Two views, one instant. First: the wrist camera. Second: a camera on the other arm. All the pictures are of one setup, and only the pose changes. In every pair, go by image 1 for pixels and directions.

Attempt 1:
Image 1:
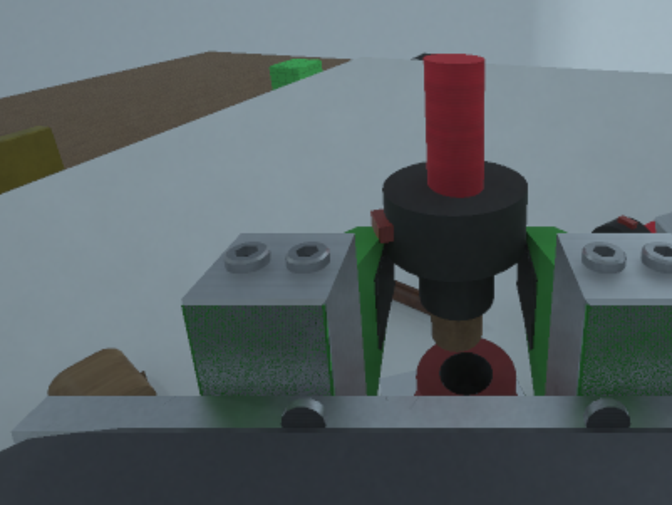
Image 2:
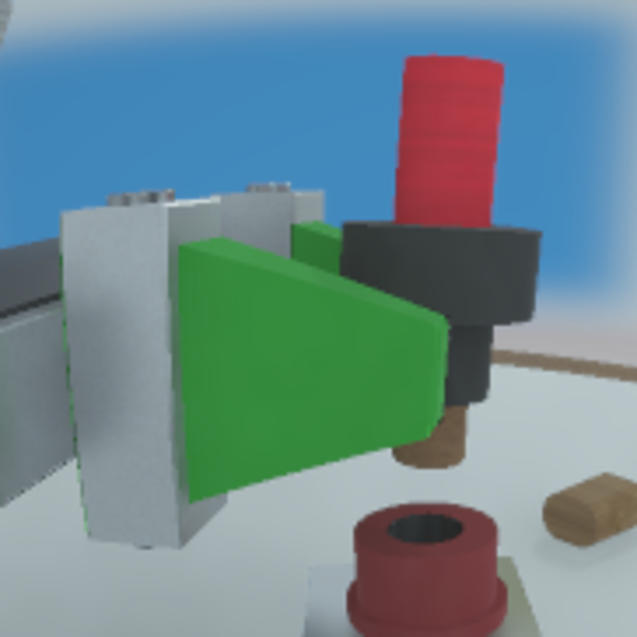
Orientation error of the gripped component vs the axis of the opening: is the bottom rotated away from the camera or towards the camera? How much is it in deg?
3 degrees towards
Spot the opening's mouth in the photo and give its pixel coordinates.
(466, 372)
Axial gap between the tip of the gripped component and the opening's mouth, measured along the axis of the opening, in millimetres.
11.9 mm

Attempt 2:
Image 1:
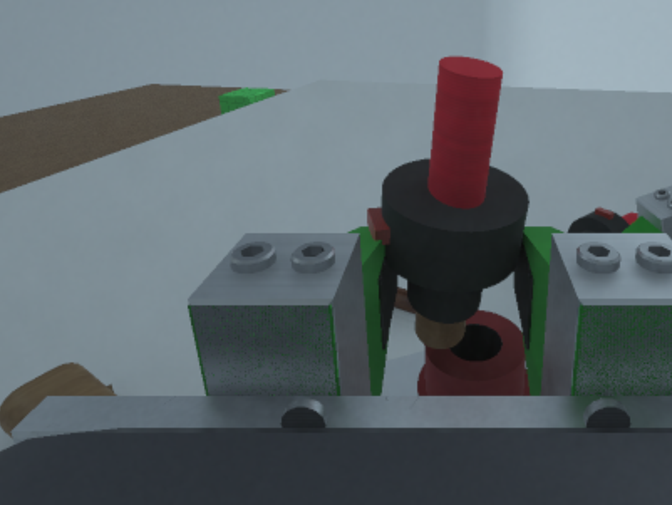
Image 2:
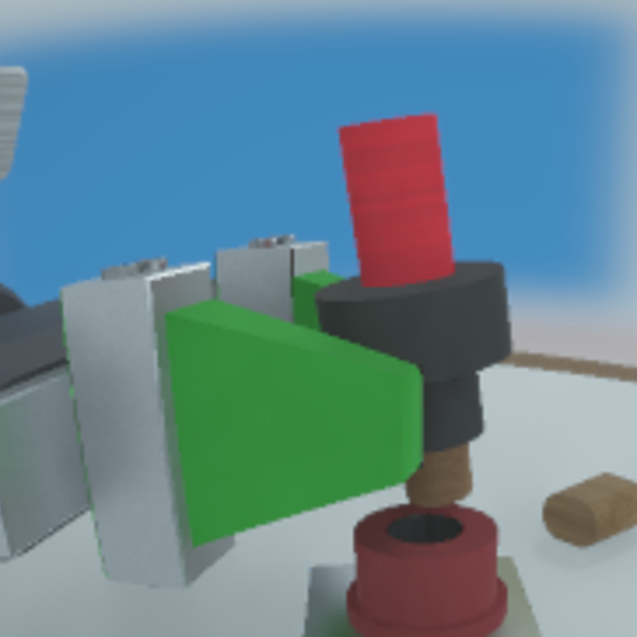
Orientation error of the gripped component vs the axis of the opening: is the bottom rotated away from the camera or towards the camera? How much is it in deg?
6 degrees away
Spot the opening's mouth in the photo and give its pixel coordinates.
(475, 341)
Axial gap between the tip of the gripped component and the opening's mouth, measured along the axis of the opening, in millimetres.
3.3 mm

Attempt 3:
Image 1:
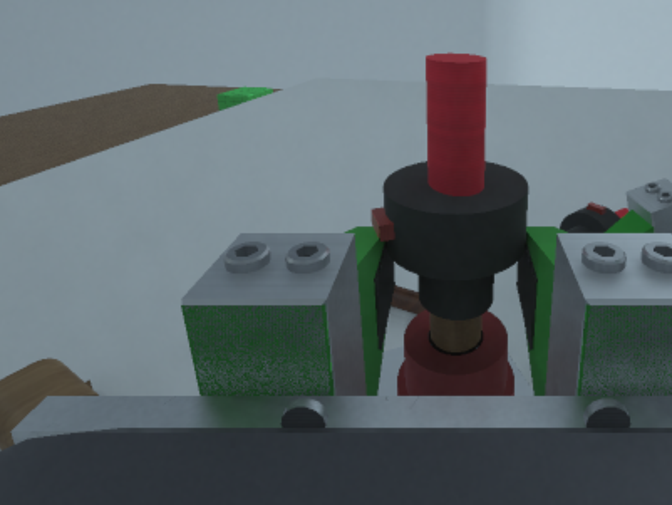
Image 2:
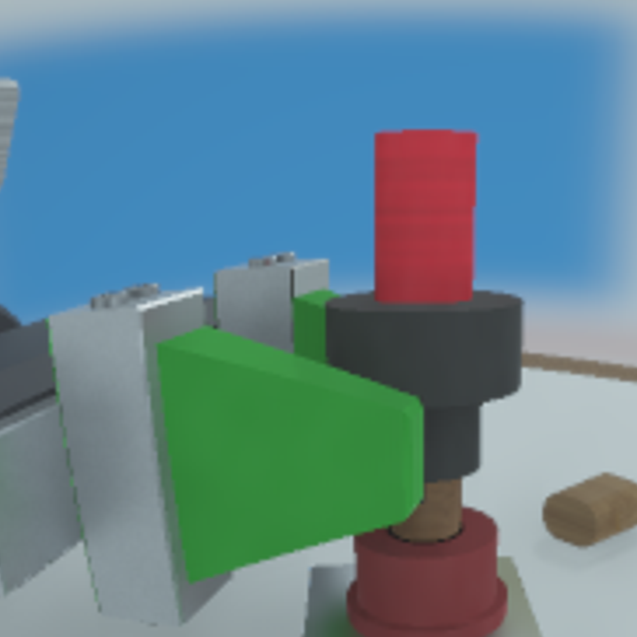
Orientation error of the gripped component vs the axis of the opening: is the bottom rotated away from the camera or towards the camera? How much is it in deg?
0 degrees
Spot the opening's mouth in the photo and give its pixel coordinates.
(455, 335)
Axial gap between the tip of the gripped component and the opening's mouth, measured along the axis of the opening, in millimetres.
0.1 mm

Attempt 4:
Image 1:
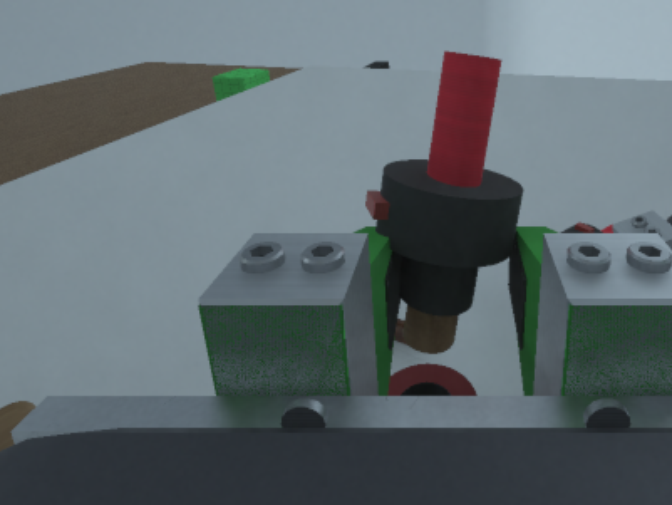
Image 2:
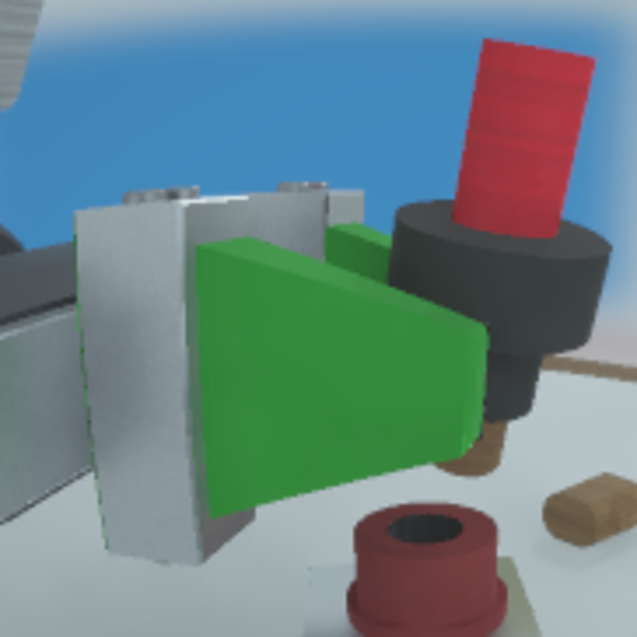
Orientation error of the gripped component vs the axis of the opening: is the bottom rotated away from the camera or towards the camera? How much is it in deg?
10 degrees towards
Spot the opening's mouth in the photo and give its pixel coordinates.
(425, 405)
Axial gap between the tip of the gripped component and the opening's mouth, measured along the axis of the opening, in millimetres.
13.3 mm
